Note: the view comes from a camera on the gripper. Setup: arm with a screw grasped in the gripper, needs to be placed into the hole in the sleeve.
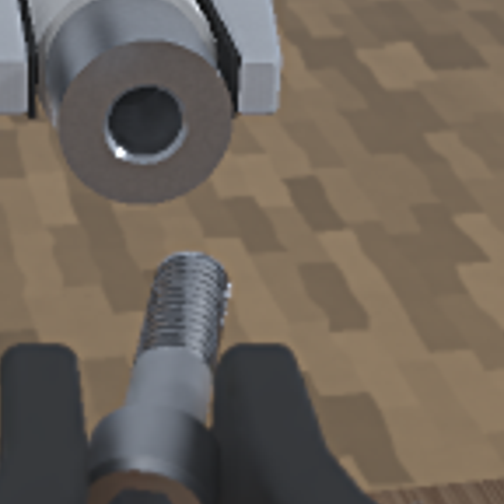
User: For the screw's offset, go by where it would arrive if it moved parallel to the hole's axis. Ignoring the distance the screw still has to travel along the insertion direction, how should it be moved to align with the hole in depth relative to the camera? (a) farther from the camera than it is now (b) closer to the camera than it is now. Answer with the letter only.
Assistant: b
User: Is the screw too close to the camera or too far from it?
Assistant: Too far
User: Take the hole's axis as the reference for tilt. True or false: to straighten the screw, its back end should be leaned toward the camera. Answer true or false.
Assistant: true
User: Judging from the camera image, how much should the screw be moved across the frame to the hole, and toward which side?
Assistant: 1 mm toward the right
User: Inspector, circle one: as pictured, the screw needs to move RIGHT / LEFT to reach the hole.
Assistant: Right
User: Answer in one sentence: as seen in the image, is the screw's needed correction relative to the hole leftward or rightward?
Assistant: Its needed correction is rightward.
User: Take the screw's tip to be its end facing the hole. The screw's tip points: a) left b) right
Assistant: b
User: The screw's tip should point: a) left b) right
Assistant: a
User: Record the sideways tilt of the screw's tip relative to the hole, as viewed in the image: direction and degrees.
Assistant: Right, 18°
